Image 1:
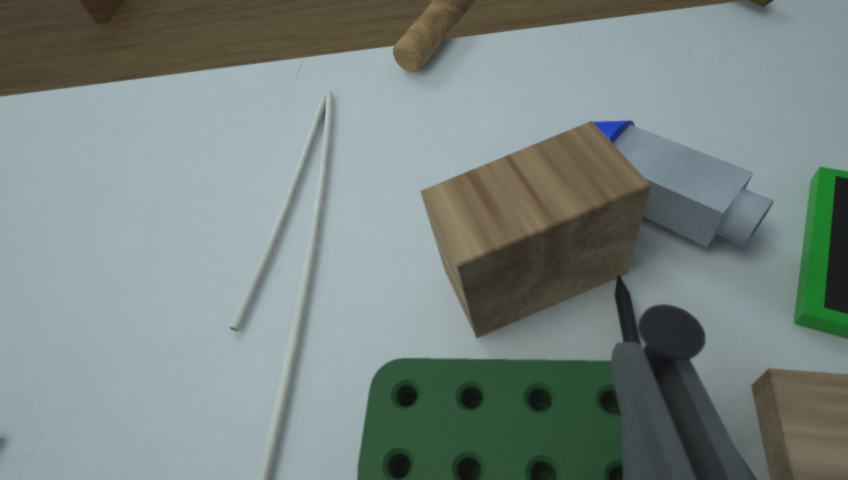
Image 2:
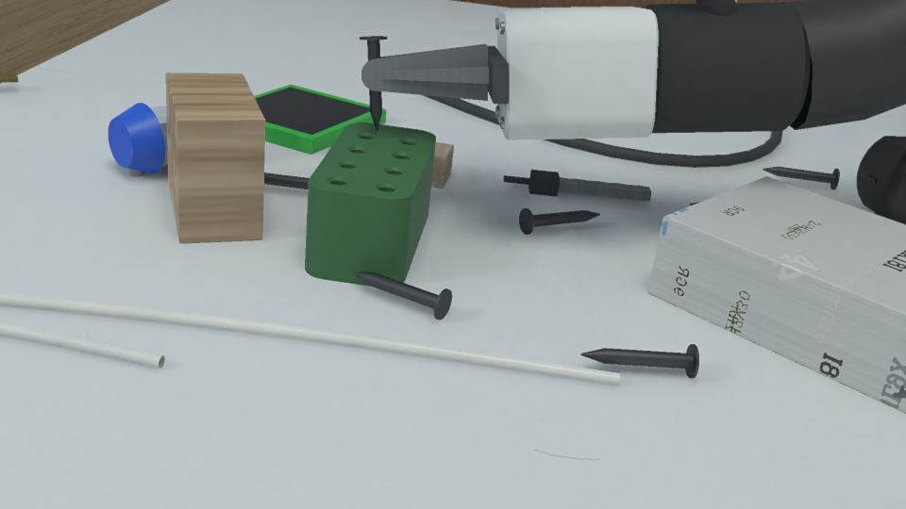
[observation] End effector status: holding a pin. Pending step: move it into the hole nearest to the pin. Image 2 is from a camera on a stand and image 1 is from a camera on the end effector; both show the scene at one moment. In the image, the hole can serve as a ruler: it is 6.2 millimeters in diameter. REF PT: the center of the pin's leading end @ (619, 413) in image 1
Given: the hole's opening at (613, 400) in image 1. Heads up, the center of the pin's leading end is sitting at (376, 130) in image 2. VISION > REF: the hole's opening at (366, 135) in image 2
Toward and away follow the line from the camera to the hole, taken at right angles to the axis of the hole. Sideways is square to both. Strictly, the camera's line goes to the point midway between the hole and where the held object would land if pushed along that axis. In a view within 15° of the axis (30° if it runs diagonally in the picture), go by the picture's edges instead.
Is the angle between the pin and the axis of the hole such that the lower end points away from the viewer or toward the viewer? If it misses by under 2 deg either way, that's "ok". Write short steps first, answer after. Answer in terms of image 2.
Lower end at (376, 130)
30 mm back along its center line: (374, 57)
If it were straight, that would be at (381, 59)
The difference has a component of 3.1 px away from the viewer
At about 0.62 px/mm, that's 3.1 / 0.62 = 5.0 mm
Its rear end leans asin(5.0 / 30) = 10° that way, so its lower end points toward the viewer
Answer: Toward
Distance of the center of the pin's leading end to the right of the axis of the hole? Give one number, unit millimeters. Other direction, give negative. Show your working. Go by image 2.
Lower end at (376, 130), hole at (366, 135)
Gap along the axis ≈ 2.8 mm
Pushed straight in, it lands at (376, 136)
Its miss has a component of 9.8 px to the right
Scale that way ≈ 2.41 px/mm
Offset = 9.8 / 2.41 = 4.1 mm
Answer: 4.1
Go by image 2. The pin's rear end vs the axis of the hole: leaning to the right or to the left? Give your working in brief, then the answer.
Lower end at (376, 130)
30 mm back along its center line: (374, 57)
If it were straight, that would be at (381, 59)
The difference has a component of 7.9 px to the left
At about 2.48 px/mm, that's 7.9 / 2.48 = 3.2 mm
Its rear end leans asin(3.2 / 30) = 6° that way, so its lower end points to the right
Answer: Left
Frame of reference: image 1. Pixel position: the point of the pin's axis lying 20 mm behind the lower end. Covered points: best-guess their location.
(643, 375)
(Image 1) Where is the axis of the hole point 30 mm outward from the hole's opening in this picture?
(629, 355)
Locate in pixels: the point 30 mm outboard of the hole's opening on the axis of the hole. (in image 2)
(371, 65)
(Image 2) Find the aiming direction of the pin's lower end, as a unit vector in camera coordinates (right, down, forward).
[0.01, 0.96, 0.28]
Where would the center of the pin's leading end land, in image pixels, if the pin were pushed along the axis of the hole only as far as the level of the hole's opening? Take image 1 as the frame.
(618, 416)
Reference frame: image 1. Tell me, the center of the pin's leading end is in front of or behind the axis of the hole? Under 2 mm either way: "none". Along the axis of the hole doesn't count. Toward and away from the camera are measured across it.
In front
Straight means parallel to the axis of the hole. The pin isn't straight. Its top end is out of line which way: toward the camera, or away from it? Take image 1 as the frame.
away
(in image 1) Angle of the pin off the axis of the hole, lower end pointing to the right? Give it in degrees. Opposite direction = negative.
-4
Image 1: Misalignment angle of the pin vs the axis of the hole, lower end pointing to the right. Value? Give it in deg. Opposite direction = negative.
-4
